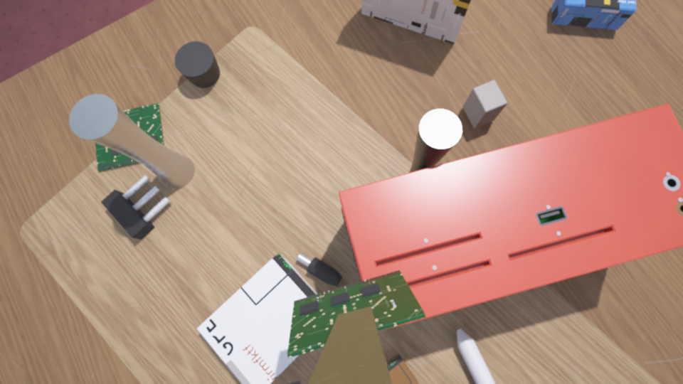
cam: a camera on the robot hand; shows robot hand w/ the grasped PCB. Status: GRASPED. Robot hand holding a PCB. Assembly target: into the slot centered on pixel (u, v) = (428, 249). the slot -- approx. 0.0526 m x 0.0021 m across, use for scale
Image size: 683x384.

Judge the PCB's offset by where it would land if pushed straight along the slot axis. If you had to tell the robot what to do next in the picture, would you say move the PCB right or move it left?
I'd say move it right.
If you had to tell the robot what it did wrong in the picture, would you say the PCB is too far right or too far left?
I'd say it's too far left.
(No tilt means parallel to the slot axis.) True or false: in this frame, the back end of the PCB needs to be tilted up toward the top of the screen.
True
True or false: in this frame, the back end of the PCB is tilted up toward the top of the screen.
False
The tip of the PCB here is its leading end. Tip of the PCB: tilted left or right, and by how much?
Left by 6°
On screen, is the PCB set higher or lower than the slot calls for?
lower
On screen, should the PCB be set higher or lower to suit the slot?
higher
